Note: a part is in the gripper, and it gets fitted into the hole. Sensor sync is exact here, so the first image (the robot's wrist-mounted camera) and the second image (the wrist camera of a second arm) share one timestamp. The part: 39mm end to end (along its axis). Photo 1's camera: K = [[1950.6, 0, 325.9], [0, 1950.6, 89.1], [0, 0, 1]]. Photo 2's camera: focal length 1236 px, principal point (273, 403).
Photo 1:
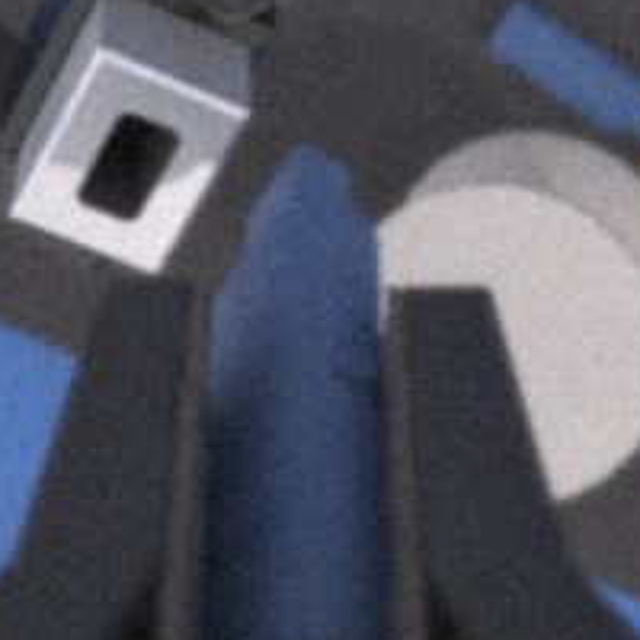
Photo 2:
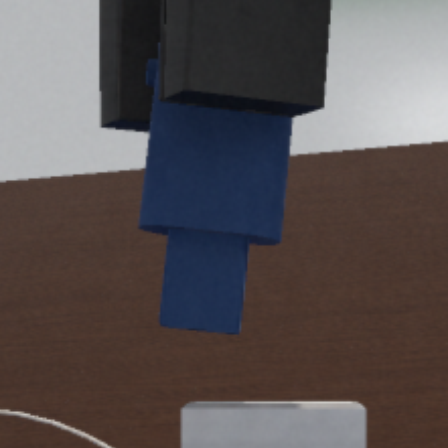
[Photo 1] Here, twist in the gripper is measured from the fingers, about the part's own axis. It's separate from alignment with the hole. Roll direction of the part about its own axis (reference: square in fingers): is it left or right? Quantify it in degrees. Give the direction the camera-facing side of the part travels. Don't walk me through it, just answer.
right, 28 deg
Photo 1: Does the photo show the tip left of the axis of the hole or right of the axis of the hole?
right
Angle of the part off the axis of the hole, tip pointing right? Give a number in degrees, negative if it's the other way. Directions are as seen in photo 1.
+2
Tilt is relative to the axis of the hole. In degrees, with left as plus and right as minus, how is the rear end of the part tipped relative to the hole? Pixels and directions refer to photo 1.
+2°
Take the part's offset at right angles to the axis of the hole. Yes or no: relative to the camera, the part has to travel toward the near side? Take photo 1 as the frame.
No
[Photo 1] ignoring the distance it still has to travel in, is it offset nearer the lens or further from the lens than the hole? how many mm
nearer the lens, 2 mm
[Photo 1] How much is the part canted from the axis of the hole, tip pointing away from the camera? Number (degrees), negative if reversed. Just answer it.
-6
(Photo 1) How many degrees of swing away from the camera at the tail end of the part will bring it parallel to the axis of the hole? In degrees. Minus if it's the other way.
-6
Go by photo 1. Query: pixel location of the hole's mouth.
(128, 168)
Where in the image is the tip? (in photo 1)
(297, 193)
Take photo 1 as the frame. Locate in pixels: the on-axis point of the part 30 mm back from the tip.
(293, 569)
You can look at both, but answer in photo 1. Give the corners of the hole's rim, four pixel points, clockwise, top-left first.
(124, 112), (180, 136), (132, 221), (77, 199)
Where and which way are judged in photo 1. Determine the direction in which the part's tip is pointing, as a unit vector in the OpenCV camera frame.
[-0.01, -0.56, 0.83]
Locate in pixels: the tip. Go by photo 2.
(199, 330)
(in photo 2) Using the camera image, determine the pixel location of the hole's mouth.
(273, 402)
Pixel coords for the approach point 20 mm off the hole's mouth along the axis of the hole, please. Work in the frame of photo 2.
(273, 149)
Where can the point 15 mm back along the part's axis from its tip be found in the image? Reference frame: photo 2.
(217, 156)
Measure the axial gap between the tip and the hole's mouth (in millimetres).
6 mm
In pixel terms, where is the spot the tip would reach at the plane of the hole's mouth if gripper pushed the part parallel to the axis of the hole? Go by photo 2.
(199, 401)
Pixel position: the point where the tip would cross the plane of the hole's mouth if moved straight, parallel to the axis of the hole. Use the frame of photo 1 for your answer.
(293, 142)
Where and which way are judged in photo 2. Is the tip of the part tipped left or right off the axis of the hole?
left
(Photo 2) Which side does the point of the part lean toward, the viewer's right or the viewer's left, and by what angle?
The viewer's left, 6°
